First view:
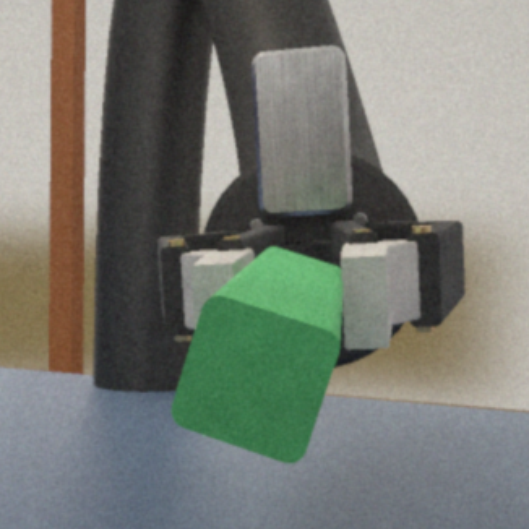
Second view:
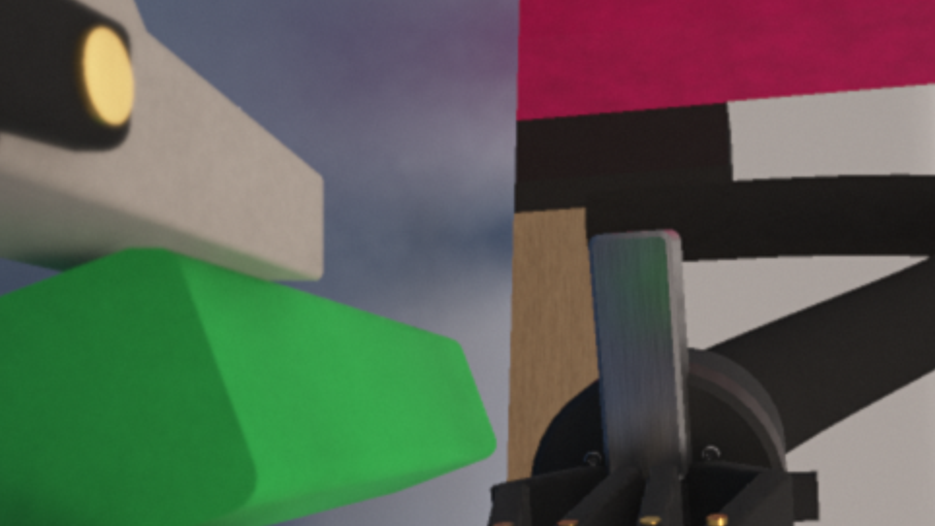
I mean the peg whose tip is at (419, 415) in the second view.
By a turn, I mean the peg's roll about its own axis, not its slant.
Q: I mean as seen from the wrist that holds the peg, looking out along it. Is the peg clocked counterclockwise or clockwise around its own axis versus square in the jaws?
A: counterclockwise
